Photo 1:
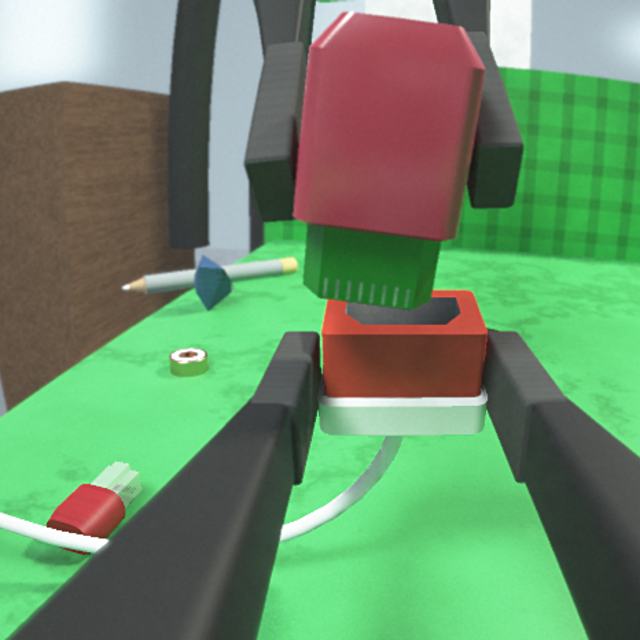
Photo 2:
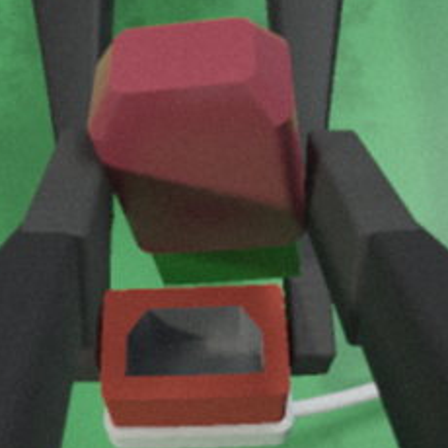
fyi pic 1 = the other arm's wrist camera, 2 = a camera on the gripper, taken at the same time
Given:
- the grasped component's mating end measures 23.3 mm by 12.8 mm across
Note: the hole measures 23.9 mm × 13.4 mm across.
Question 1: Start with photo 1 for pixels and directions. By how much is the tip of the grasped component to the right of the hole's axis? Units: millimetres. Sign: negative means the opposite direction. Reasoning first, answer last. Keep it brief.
Tip at [366, 290], hole at [403, 310]
Gap along the axis ≈ 9.8 mm
Pushed straight in, it lands at [367, 338]
Its miss has a component of 35.5 px to the left
Scale that way ≈ 5.06 px/mm
Offset = 35.5 / 5.06 = 7.0 mm
Answer: -7.0
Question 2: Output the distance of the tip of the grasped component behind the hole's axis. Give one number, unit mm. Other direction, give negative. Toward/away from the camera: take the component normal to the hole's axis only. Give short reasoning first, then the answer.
Photo 1: tip at [366, 290], hole at [403, 310]
Photo 2: tip at [231, 250], hole at [193, 340]
Let g be the gap along the axis, d the offset away from photo 1's camera, and s the offset to the right in photo 1
s ≈ -7.0 mm
In photo 1 it looks 3.5 mm out along the axis: 0.91 g + 0.42 d + 0.01 s = 3.5
In photo 2 it looks 14.8 mm out along the axis: 0.43 g - 0.9 d + 0.09 s = 14.8
Solving: g = 9.7 mm, d = -12.5 mm
Answer: -12.5
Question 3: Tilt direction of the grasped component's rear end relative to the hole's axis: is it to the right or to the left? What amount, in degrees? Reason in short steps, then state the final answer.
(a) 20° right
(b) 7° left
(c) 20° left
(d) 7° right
Tip at [366, 290]
30 mm back along its center line: [388, 125]
If it were straight, that would be at [365, 123]
The difference has a component of 22.9 px to the right
At about 6.1 px/mm, that's 22.9 / 6.1 = 3.8 mm
Its rear end leans asin(3.8 / 30) = 7° that way, so its tip points to the left
Answer: d
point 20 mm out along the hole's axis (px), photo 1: [404, 217]
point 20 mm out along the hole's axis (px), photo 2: [187, 285]
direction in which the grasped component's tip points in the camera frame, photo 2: [0.16, 0.65, 0.74]
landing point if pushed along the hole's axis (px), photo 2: [232, 278]
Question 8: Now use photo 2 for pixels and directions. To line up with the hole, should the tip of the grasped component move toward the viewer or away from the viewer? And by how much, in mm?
toward, 12.2 mm
